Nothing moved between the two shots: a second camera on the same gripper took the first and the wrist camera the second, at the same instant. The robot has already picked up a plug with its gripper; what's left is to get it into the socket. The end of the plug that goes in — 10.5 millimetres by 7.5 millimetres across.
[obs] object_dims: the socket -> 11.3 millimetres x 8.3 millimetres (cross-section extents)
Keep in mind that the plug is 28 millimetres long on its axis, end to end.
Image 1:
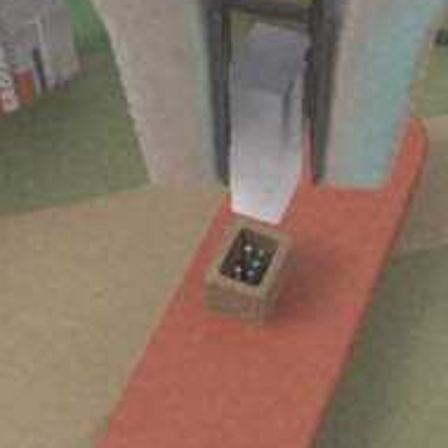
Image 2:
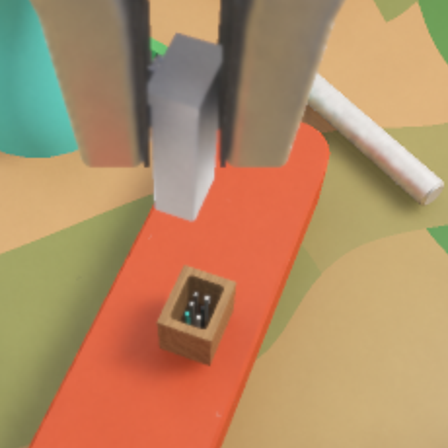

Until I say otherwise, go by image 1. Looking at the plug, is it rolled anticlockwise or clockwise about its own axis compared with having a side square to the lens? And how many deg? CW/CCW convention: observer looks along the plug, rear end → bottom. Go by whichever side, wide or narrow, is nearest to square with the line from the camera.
clockwise, 21°
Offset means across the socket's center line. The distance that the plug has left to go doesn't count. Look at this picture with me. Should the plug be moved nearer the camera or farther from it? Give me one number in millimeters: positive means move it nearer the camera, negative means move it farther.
-6 mm
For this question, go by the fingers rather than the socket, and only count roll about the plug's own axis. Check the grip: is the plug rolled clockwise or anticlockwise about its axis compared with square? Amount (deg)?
clockwise, 22°
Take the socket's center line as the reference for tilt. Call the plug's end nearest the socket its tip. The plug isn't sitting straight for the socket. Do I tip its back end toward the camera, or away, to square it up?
Toward
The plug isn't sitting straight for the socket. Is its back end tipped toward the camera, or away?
Away
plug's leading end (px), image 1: x=267, y=193
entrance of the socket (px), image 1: x=249, y=256
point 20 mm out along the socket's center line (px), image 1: x=251, y=192
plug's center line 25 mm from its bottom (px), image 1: x=268, y=75
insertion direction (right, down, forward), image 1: [-0.02, 0.38, 0.93]
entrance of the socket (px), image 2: x=197, y=302
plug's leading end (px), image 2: x=184, y=193
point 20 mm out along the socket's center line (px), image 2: x=197, y=247
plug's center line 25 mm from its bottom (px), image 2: x=186, y=86
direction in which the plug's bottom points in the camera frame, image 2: [0.00, 0.40, 0.92]
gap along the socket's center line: 28 mm
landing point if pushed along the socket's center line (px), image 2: x=186, y=277
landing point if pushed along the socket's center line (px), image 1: x=262, y=285
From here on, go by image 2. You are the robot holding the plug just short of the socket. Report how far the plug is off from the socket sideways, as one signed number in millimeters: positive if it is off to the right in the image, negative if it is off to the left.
-2 mm
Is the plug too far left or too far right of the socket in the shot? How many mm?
Left, 2 mm
